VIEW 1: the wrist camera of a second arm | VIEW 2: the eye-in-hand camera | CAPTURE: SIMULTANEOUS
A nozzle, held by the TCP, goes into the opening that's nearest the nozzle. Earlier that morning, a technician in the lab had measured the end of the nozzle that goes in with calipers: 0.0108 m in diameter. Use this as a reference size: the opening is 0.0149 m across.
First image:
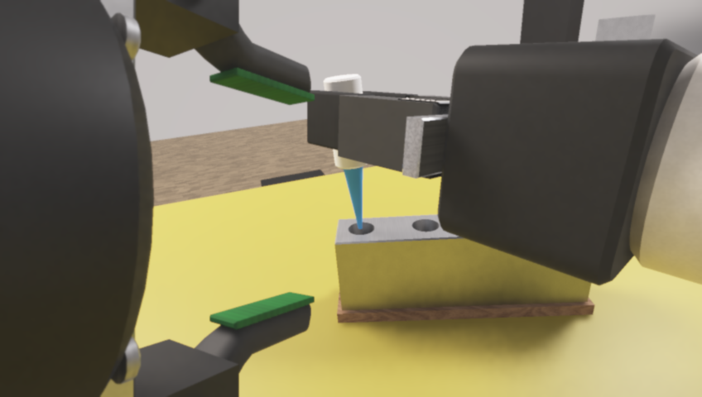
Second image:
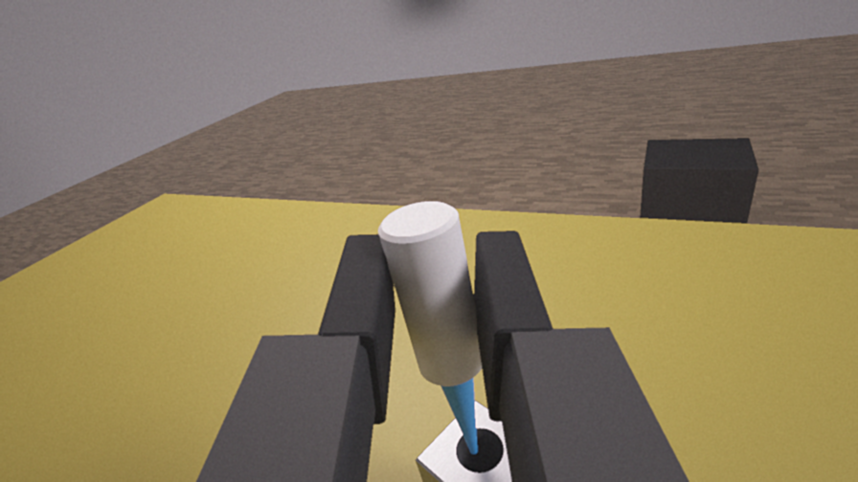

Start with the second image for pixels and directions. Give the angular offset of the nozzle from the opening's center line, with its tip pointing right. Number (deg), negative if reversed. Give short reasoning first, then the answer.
Tip at (473, 450)
50 mm back along its center line: (443, 325)
If it were straight, that would be at (446, 331)
The difference has a component of 2.2 px left
At about 4.04 px/mm, that's 2.2 / 4.04 = 0.5 mm
Its tail end leans asin(0.5 / 50) = 1° that way, so its tip points right
So: 1
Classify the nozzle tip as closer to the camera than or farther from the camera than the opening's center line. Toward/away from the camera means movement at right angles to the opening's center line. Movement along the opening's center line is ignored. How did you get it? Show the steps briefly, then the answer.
The second image: tip at (473, 450), opening at (479, 449)
The first image: tip at (360, 228), opening at (361, 228)
Let g be the gap along the axis, d the offset away from the second image's camera, and s the offset to the right in the second image
s ≈ -1.8 mm
In the second image it looks -0.1 mm out along the axis: 0.54 g + 0.84 d + 0.01 s = -0.1
In the first image it looks 0.2 mm out along the axis: 0.88 g + 0.31 d + 0.36 s = 0.2
Solving: g = 1.3 mm, d = -0.9 mm
So: Closer
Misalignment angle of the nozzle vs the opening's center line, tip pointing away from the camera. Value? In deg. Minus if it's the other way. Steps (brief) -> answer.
Tip at (473, 450)
50 mm back along its center line: (443, 325)
If it were straight, that would be at (446, 331)
The difference has a component of 6.1 px farther from the camera
At about 2.79 px/mm, that's 6.1 / 2.79 = 2.2 mm
Its tail end leans asin(2.2 / 50) = 3° that way, so its tip points closer to the camera
So: -3
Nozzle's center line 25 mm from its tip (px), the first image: (355, 186)
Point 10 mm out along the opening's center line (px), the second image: (475, 429)
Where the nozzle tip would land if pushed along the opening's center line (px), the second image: (474, 453)
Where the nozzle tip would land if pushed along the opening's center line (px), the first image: (360, 230)
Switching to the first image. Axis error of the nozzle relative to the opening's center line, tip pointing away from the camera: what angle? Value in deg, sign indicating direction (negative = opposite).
-1
